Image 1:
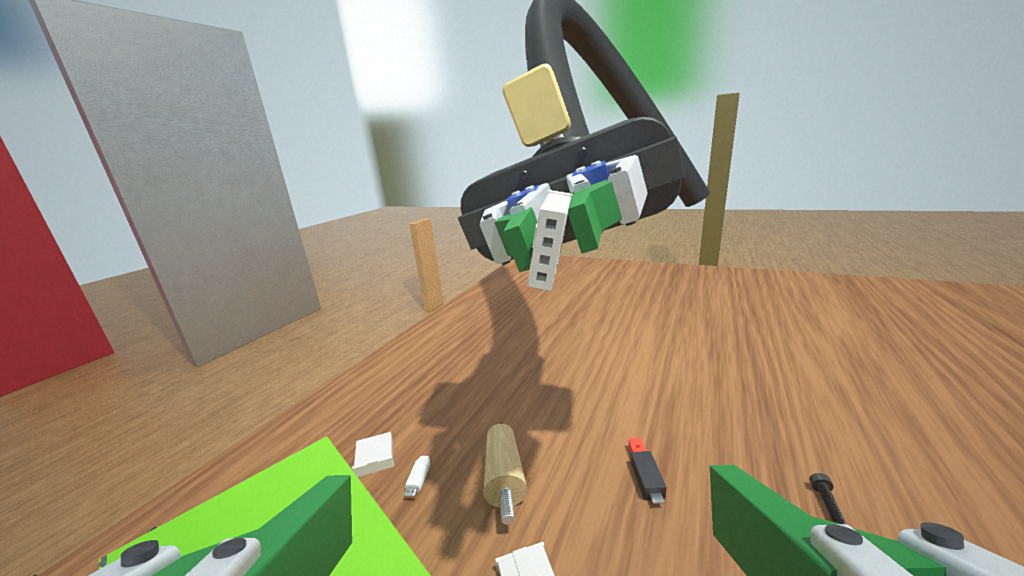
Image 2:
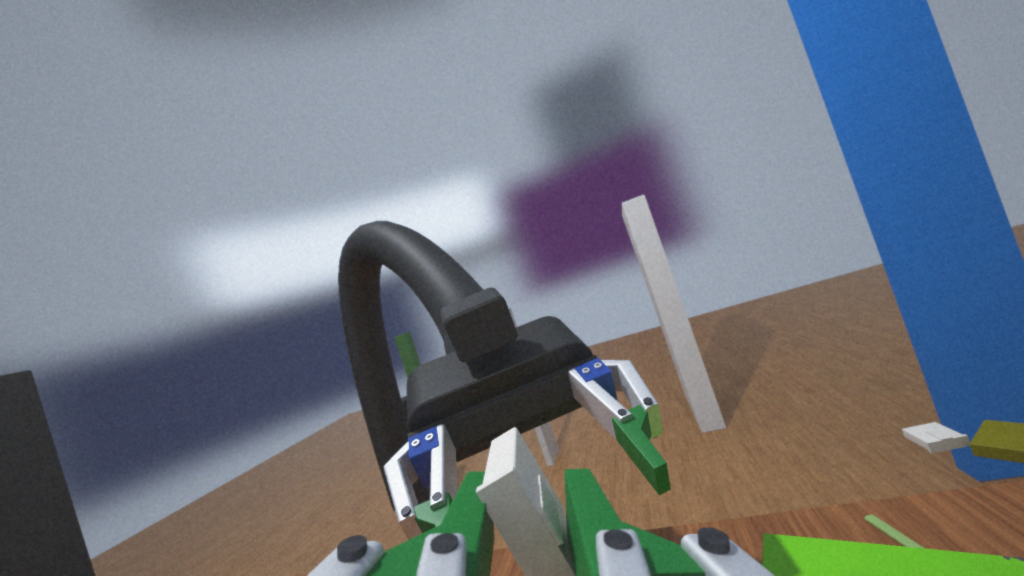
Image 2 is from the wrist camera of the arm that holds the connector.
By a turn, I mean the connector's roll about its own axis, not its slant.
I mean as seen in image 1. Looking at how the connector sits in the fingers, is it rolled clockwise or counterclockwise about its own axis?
clockwise
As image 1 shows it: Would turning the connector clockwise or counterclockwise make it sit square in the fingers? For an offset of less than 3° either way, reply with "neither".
counterclockwise
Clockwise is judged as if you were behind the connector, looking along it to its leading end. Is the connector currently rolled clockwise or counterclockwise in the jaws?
counterclockwise
